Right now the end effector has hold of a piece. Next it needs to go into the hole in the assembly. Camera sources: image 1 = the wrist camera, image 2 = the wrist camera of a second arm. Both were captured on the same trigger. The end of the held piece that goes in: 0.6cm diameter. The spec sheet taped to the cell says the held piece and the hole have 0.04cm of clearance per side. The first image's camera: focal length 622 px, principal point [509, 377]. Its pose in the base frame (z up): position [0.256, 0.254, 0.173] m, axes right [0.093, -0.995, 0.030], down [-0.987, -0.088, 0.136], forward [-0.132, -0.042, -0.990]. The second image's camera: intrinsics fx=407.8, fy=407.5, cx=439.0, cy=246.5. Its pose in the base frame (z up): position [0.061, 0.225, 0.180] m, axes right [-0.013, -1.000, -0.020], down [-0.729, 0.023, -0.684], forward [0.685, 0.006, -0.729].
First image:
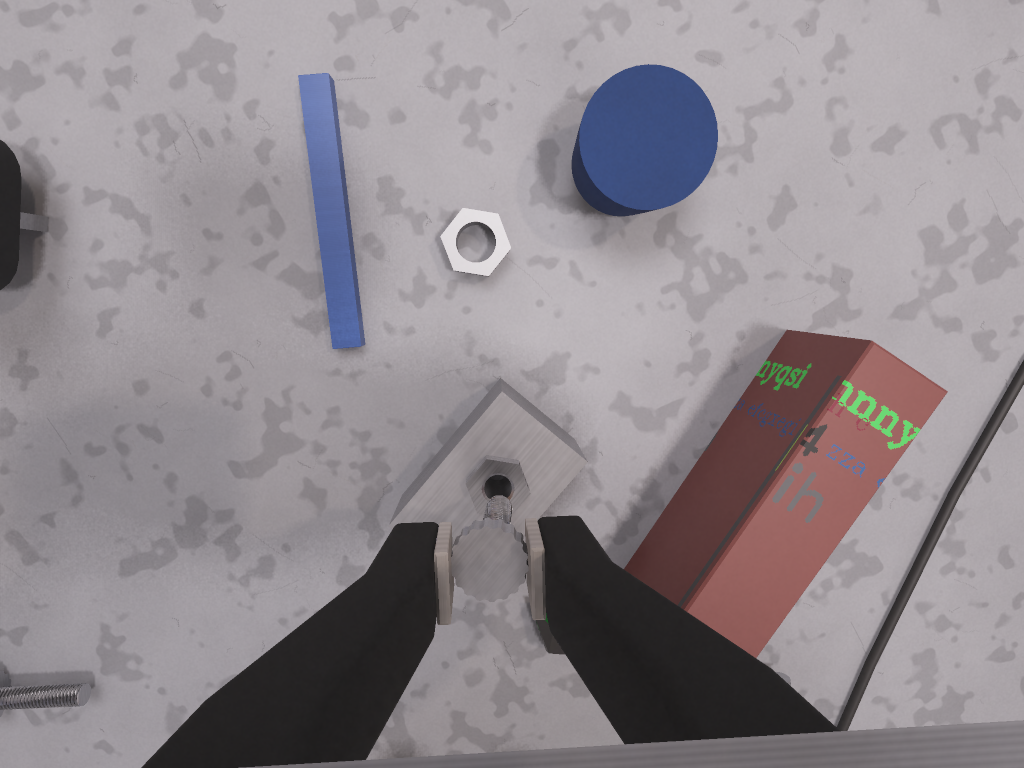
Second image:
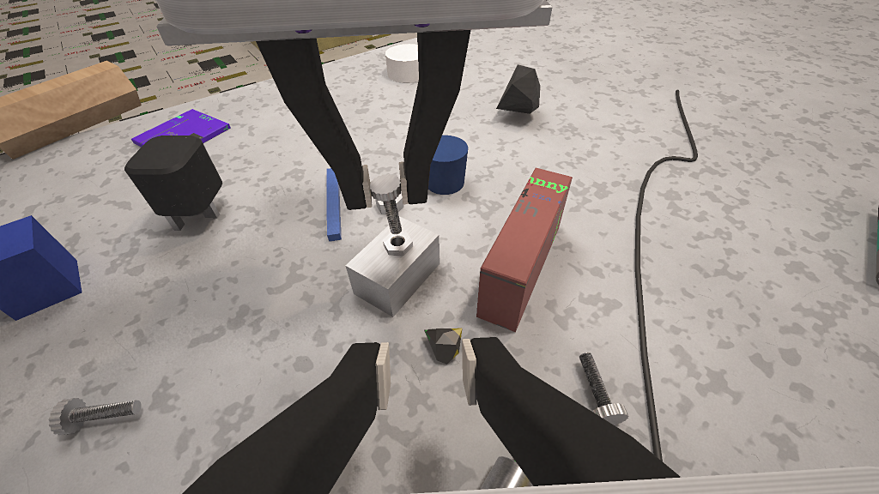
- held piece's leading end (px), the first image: [499, 507]
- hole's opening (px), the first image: [498, 489]
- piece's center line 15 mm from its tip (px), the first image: [494, 532]
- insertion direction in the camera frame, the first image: [-0.03, -0.14, 0.99]
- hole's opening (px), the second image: [397, 240]
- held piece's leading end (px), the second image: [396, 230]
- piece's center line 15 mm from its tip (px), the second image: [390, 208]
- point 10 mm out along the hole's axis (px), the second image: [395, 227]
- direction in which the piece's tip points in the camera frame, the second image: [0.10, 0.67, 0.73]
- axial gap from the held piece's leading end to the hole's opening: 8.8 mm
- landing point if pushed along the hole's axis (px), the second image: [398, 242]
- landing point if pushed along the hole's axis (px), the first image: [498, 494]
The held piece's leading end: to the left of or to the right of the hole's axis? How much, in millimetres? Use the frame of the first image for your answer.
right, 0.1 mm
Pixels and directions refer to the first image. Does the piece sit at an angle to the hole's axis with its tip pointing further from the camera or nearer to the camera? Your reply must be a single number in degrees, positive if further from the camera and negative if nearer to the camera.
0
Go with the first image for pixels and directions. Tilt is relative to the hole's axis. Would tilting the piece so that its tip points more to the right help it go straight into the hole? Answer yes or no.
no
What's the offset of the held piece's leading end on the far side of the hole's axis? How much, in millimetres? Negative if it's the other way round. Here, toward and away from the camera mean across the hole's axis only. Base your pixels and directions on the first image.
1.4
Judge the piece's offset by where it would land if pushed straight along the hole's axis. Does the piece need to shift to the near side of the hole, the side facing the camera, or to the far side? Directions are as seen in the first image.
near
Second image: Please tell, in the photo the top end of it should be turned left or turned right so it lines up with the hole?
right
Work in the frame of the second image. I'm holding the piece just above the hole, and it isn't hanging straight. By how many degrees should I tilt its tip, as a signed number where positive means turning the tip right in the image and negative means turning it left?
-4°
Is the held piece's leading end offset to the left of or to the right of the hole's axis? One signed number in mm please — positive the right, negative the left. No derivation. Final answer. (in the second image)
0.1
